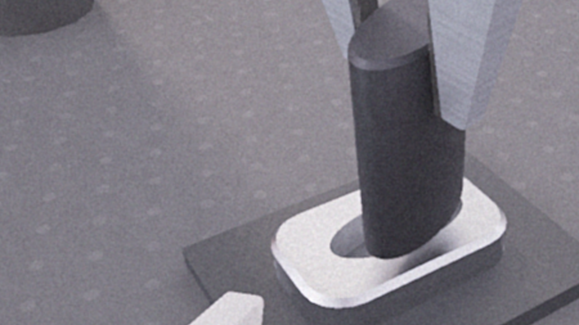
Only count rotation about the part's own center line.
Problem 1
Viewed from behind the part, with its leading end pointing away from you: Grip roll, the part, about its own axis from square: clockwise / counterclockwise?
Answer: Counterclockwise

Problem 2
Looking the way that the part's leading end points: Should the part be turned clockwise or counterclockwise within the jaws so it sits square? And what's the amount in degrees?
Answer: Clockwise, 22.4°

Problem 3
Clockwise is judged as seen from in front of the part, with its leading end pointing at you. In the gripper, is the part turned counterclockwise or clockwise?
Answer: Clockwise
